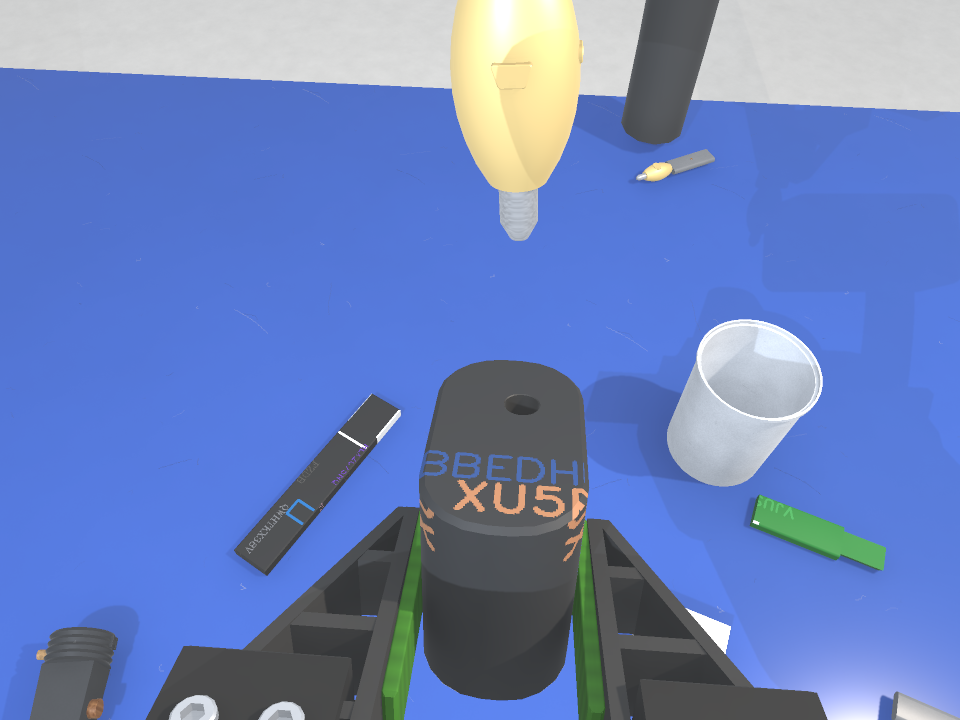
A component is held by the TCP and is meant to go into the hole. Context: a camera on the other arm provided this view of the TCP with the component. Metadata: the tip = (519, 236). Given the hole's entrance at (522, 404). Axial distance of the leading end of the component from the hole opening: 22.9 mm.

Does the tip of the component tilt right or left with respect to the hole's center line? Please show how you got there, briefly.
Tip at (519, 236)
20 mm back along its center line: (514, 46)
If it were straight, that would be at (530, 38)
The difference has a component of 14.4 px left
At about 10.72 px/mm, that's 14.4 / 10.72 = 1.3 mm
Its tail end leans asin(1.3 / 20) = 4° that way, so its tip points right
So: right
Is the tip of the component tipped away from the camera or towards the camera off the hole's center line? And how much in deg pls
away, 9 degrees
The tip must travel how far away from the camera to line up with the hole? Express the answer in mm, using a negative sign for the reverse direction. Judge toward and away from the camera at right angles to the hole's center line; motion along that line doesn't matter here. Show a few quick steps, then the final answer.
Tip at (519, 236), hole at (522, 404)
Gap along the axis ≈ 22.9 mm
Pushed straight in, it lands at (509, 405)
Its miss has a component of 2.0 px towards the camera
Scale that way ≈ 4.59 px/mm
Offset = 2.0 / 4.59 = 0.4 mm
So: +0.4
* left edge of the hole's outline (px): (504, 403)
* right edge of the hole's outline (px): (539, 405)
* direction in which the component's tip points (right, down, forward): [0.06, 0.76, 0.65]
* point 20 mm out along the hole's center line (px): (531, 259)
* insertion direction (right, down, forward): [-0.02, 0.85, 0.53]
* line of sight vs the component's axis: 59 degrees
